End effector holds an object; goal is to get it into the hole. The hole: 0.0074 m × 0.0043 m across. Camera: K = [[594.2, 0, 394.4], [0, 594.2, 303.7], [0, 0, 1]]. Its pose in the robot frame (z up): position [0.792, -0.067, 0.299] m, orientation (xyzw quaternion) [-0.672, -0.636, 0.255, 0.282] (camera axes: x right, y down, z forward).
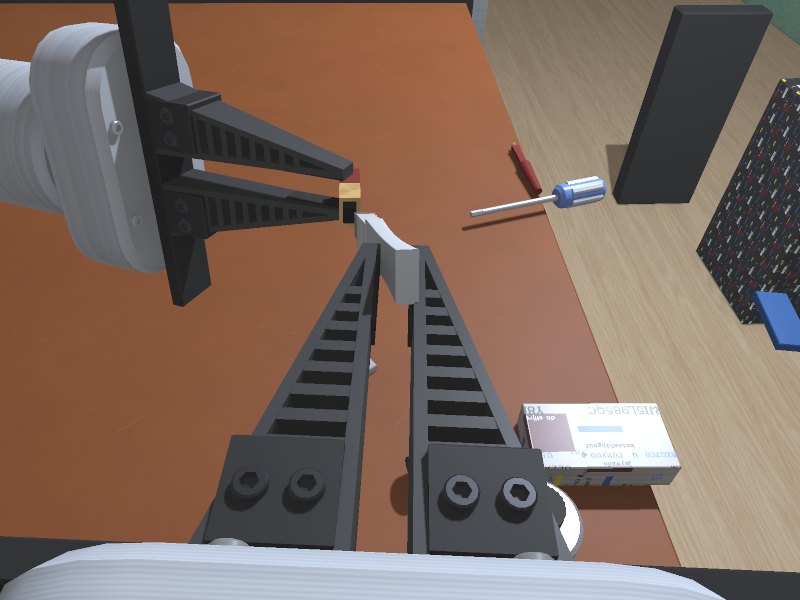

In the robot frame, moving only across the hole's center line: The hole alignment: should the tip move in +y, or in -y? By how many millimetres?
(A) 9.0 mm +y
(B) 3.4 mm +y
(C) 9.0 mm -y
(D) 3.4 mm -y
D
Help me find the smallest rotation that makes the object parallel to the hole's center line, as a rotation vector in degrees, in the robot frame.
[2, 16, -7]
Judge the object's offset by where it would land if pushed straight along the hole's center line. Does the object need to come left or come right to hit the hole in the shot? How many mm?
Left, 3.4 mm
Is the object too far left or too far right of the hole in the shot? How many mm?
Right, 3.4 mm
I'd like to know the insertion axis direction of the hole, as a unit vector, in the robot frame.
[-0.97, 0.00, -0.23]
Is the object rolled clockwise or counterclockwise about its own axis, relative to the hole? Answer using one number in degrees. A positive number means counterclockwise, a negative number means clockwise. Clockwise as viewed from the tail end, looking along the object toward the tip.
0.0
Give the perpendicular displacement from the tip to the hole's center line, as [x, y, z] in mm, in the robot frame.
[0.0, -3.4, 0.0]
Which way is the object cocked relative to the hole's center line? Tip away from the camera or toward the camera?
Away
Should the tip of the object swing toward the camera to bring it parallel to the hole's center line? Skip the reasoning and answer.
Yes
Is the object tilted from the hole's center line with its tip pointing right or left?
Left
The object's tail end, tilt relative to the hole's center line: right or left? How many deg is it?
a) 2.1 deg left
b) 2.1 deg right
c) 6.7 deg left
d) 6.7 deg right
d
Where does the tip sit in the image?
(360, 224)
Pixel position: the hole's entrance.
(349, 212)
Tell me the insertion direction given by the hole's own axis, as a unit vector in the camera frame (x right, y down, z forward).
[-0.06, -0.53, 0.84]
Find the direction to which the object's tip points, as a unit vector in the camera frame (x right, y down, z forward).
[-0.18, -0.27, 0.94]
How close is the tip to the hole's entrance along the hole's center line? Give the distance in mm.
8.9 mm
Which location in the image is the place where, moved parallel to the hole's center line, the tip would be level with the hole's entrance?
(360, 212)
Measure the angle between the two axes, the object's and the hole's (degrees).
17.5
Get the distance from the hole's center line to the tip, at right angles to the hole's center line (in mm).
3.4
